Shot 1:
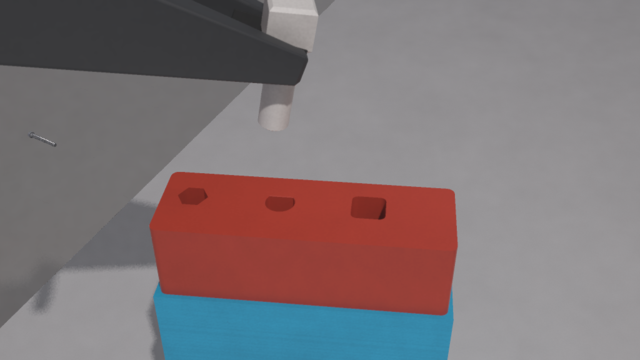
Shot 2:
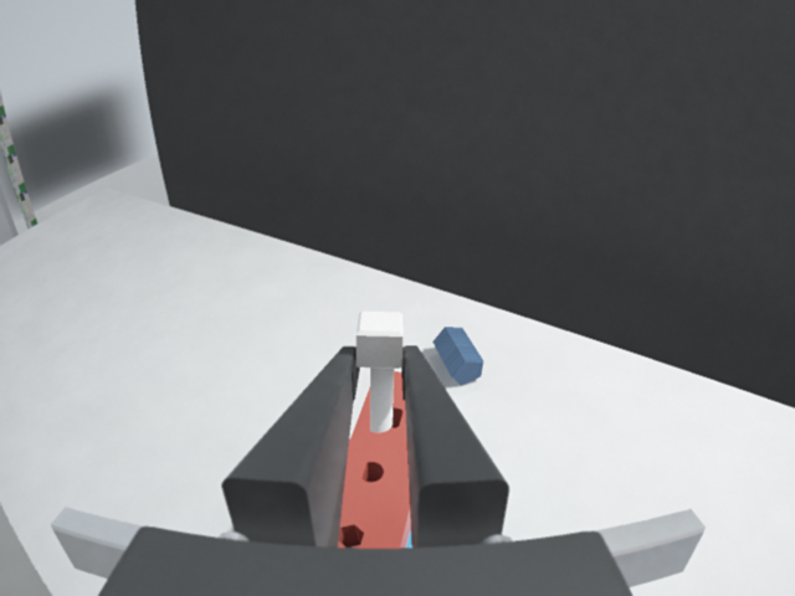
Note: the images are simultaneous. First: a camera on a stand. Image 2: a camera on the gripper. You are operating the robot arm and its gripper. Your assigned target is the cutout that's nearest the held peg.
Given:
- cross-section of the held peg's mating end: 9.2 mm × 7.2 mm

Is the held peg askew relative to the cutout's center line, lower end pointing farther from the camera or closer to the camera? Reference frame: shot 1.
farther

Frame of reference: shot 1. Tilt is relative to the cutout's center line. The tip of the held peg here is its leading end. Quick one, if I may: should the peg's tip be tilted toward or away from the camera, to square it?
Toward

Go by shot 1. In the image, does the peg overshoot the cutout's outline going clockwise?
No.

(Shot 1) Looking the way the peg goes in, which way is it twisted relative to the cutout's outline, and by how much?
Counterclockwise, 14°

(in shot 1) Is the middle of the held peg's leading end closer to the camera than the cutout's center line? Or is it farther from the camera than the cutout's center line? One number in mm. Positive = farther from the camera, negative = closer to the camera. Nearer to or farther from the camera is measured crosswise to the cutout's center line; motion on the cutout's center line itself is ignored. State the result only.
-4.0

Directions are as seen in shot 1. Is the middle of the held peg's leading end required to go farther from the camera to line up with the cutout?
yes

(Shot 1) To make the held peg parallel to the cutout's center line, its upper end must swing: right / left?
left
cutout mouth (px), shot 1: [279, 201]
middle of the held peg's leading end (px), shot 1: [273, 122]
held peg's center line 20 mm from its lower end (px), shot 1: [282, 63]
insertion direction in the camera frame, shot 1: [0.00, 0.79, 0.61]
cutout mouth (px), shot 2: [371, 471]
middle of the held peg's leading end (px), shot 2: [378, 423]
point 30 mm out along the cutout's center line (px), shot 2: [367, 426]
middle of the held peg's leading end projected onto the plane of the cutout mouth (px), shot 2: [381, 474]
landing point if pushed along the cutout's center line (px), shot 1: [277, 209]

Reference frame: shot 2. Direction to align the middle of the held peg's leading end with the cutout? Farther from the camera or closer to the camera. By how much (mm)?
1.6 mm farther

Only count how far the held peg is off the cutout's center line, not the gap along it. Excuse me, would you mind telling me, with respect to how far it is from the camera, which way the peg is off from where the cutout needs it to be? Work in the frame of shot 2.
Too near the camera
